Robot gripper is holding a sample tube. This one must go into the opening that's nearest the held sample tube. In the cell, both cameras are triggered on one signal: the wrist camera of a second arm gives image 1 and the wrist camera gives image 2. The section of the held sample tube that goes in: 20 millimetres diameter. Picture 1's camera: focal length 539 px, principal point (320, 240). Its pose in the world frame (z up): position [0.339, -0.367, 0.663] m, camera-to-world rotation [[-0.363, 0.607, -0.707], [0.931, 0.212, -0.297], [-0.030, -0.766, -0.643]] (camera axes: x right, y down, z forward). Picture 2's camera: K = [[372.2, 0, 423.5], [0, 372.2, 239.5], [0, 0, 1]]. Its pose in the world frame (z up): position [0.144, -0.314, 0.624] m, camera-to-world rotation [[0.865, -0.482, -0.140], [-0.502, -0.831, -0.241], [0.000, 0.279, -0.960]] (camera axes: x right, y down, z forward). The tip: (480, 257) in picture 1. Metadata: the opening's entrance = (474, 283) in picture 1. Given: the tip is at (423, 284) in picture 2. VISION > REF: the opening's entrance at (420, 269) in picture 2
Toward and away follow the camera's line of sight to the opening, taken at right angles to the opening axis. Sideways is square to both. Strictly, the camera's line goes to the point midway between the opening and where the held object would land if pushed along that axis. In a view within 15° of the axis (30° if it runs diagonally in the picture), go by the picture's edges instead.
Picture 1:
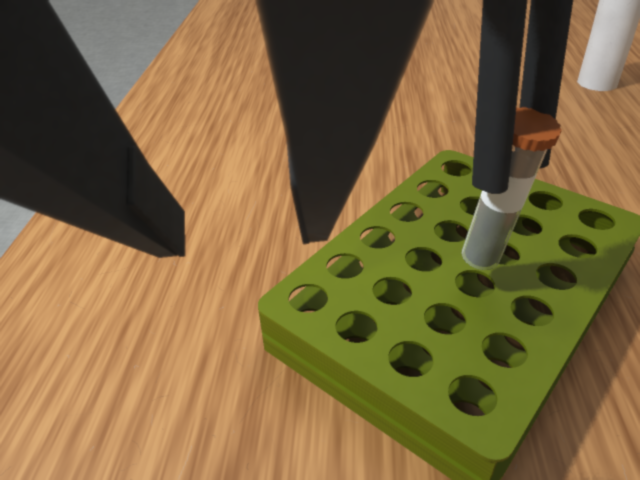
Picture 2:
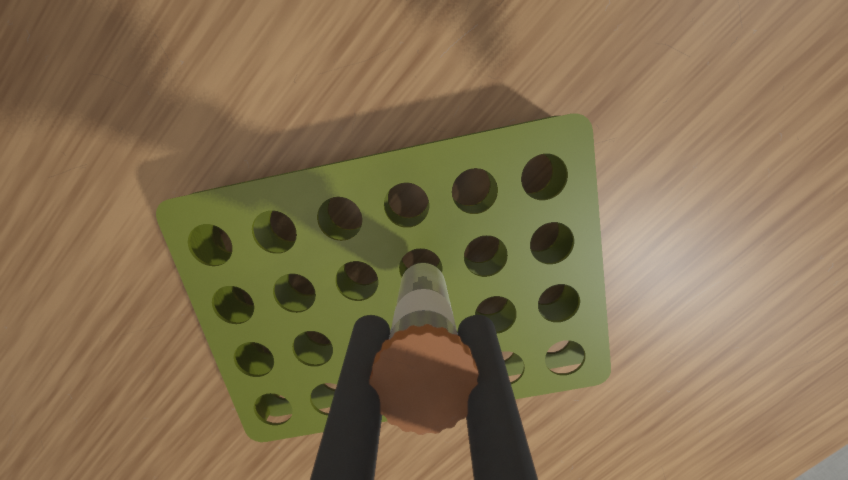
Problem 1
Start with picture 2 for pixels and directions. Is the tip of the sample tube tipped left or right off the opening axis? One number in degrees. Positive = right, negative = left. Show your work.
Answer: Tip at (423, 284)
50 mm back along its center line: (423, 327)
If it were straight, that would be at (422, 345)
The difference has a component of 0.7 px right
At about 3.14 px/mm, that's 0.7 / 3.14 = 0.2 mm
Its back end leans asin(0.2 / 50) = 0° that way
Final answer: 0
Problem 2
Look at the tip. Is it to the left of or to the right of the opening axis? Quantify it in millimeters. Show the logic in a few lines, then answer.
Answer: Tip at (423, 284), opening at (420, 269)
Gap along the axis ≈ 20.6 mm
Pushed straight in, it lands at (423, 268)
Its miss has a component of 2.4 px right
Scale that way ≈ 1.99 px/mm
Offset = 2.4 / 1.99 = 1.2 mm
Final answer: Right, 1.2 mm
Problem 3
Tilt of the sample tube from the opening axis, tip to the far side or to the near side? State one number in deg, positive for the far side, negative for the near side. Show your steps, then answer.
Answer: Tip at (423, 284)
50 mm back along its center line: (423, 327)
If it were straight, that would be at (422, 345)
The difference has a component of 17.6 px to the near side
At about 2.79 px/mm, that's 17.6 / 2.79 = 6.3 mm
Its back end leans asin(6.3 / 50) = 7° that way, so its tip points to the far side
Final answer: 7
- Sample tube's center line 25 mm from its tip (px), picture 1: (493, 223)
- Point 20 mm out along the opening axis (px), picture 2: (420, 284)
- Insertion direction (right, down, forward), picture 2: [0.00, -0.28, 0.96]
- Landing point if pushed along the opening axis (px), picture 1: (474, 284)
